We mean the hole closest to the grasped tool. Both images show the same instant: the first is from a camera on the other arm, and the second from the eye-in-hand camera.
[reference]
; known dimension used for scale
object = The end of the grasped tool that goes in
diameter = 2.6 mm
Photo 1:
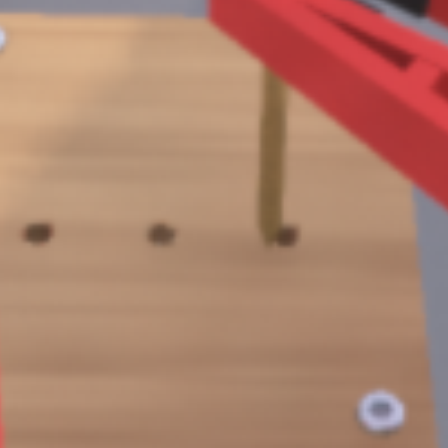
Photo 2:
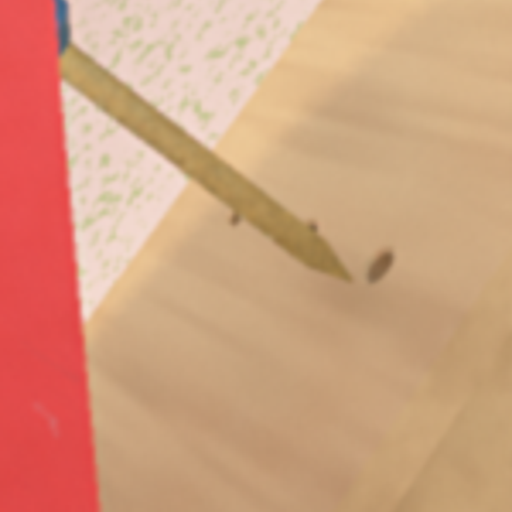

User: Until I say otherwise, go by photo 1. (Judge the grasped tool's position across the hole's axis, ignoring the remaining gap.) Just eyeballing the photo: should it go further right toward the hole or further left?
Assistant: It should go further right.
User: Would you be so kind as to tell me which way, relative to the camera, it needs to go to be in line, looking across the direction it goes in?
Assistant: Away from the camera
